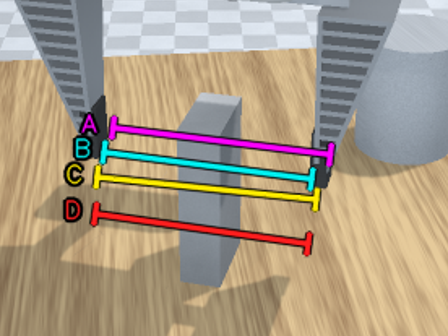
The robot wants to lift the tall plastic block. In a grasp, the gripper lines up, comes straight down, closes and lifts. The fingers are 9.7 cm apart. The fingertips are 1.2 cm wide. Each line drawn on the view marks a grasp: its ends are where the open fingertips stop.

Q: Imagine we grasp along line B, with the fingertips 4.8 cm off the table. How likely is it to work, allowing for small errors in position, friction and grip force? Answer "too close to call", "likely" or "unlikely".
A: likely
